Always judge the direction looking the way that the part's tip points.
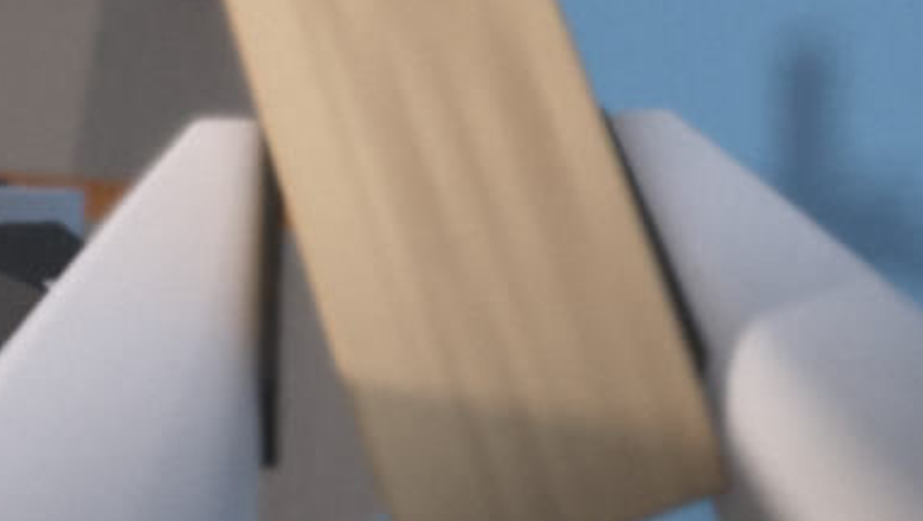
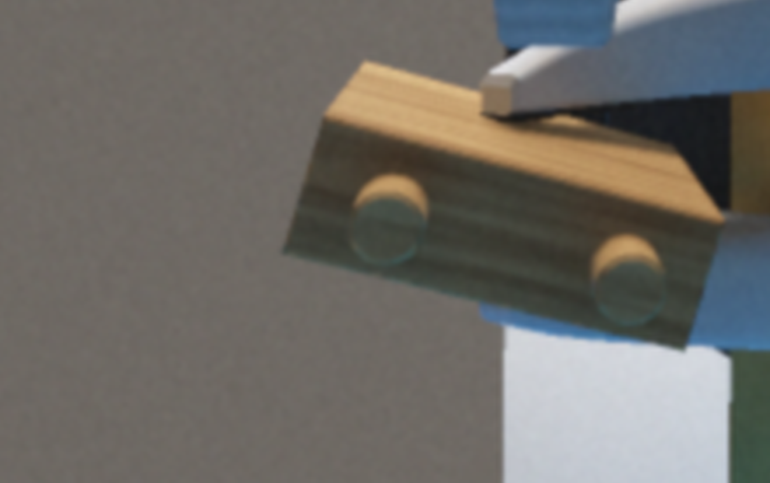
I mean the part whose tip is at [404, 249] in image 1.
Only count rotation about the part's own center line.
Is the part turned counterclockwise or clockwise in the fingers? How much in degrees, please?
Counterclockwise, 16.2°
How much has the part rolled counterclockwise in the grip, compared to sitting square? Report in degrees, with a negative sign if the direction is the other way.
16.2
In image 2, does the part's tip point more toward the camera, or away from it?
Toward
